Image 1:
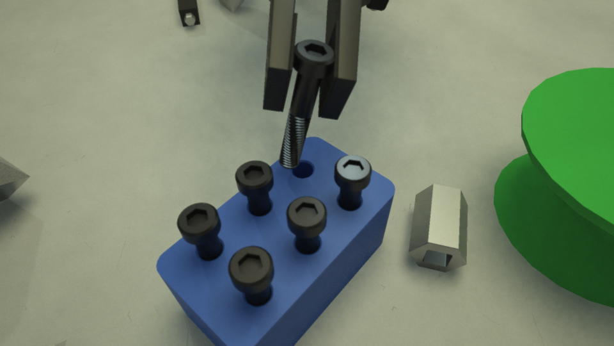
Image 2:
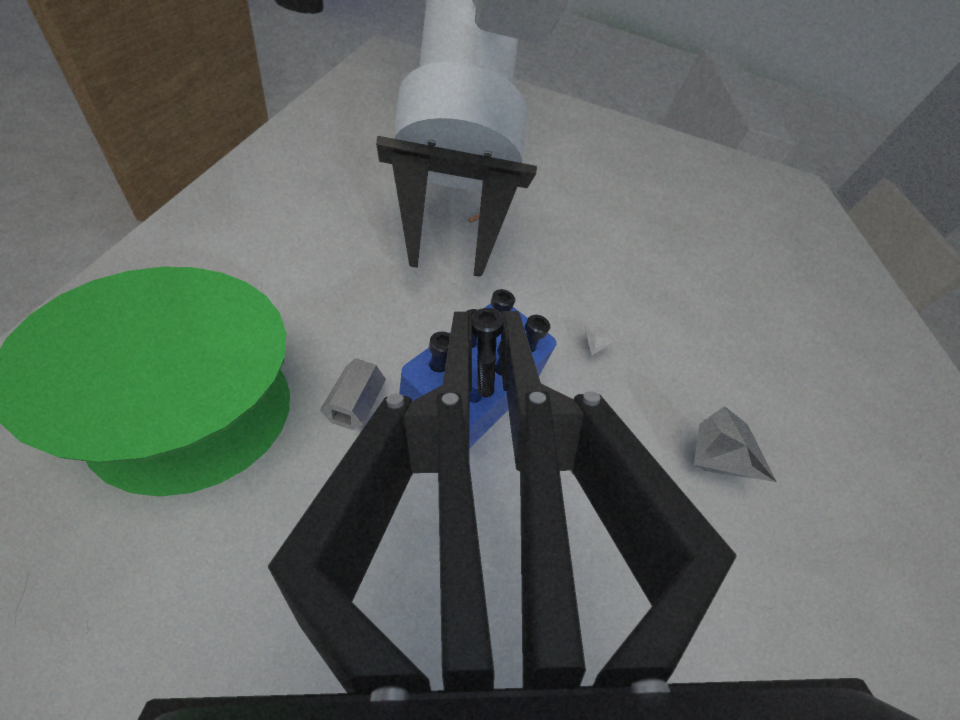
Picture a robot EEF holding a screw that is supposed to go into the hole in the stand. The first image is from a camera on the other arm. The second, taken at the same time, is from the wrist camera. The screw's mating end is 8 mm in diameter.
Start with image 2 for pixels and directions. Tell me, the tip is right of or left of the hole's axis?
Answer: Right
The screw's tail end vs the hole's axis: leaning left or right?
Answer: Left
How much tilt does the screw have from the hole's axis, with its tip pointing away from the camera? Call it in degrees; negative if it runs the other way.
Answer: 4
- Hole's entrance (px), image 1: (302, 169)
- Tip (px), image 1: (288, 161)
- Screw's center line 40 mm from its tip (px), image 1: (309, 76)
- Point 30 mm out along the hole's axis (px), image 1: (300, 110)
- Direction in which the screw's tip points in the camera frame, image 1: [-0.19, 0.63, 0.75]
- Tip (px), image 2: (486, 390)
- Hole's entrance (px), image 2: (473, 394)
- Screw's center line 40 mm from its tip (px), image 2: (486, 334)
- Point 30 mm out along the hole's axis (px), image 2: (487, 355)
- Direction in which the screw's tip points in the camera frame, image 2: [0.00, 0.60, 0.80]
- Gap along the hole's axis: 4.2 mm
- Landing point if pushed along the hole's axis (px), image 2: (484, 395)
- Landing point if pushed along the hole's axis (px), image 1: (289, 168)
